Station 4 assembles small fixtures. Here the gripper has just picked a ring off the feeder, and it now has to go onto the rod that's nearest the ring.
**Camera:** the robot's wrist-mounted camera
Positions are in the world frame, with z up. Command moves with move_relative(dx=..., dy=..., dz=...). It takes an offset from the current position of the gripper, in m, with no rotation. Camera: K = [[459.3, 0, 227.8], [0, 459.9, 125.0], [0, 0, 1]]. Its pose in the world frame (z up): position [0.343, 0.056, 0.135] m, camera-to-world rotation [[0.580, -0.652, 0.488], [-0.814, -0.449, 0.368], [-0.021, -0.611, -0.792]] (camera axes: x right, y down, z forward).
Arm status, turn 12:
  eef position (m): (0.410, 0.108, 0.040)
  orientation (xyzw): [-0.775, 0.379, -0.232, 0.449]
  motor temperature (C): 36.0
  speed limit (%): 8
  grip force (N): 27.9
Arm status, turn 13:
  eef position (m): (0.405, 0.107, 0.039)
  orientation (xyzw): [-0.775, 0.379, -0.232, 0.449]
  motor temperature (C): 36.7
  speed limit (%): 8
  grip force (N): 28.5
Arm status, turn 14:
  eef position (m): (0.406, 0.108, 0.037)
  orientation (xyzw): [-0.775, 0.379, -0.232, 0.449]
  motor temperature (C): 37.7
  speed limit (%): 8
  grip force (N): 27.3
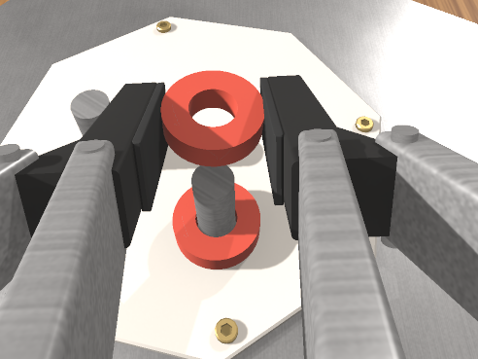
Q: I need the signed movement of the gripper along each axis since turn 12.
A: (-0.004, 0.000, -0.003)

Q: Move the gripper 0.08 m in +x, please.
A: move_relative(dx=0.080, dy=0.000, dz=0.000)

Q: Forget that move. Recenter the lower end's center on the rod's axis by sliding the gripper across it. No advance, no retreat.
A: move_relative(dx=-0.010, dy=-0.007, dz=0.000)
